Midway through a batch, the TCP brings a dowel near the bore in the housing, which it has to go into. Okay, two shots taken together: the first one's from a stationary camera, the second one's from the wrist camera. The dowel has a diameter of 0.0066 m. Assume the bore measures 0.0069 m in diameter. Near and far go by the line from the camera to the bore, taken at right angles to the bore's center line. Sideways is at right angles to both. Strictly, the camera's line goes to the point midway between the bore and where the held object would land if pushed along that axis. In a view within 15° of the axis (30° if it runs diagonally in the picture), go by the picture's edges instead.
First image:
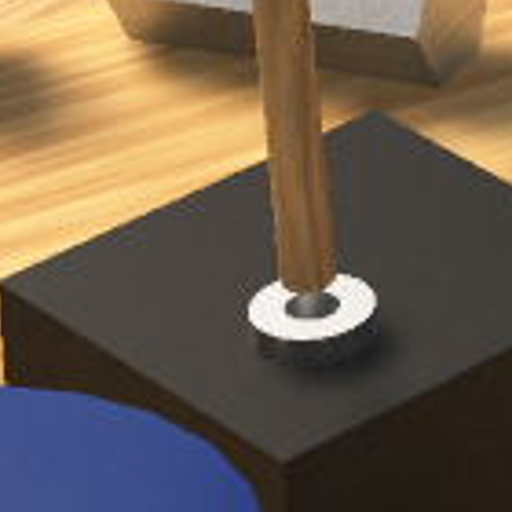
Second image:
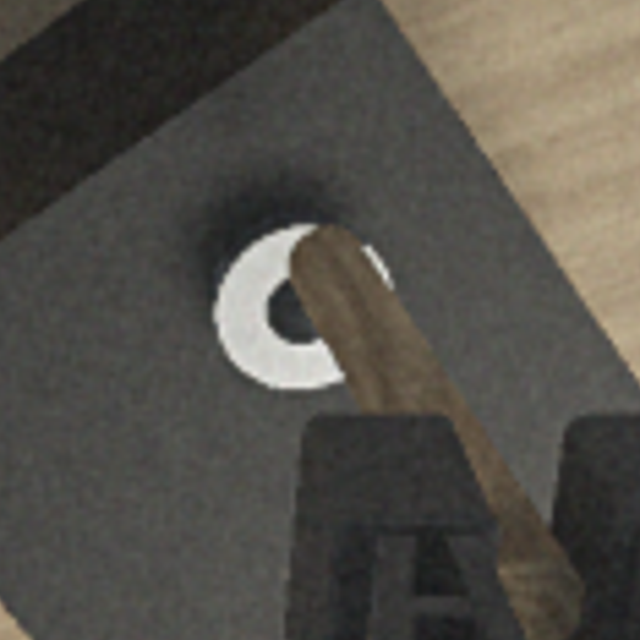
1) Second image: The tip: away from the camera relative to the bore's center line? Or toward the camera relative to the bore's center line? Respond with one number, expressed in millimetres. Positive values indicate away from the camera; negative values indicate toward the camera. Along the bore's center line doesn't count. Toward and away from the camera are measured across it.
-6.7
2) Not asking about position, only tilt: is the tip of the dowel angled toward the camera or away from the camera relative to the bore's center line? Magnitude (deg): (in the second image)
away, 1°
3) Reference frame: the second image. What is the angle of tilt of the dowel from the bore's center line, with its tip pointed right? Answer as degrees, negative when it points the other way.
-3
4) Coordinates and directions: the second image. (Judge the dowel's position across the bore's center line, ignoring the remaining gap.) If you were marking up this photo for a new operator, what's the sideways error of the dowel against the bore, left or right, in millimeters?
Right, 3.2 mm
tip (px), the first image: (308, 278)
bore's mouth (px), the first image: (312, 305)
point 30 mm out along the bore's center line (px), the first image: (298, 87)
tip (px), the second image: (326, 263)
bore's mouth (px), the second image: (304, 309)
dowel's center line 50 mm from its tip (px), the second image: (472, 506)
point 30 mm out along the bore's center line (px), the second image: (362, 454)
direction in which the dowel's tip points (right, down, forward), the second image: [-0.01, -0.43, 0.90]
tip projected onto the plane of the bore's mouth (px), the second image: (311, 229)
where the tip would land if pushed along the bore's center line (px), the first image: (312, 337)
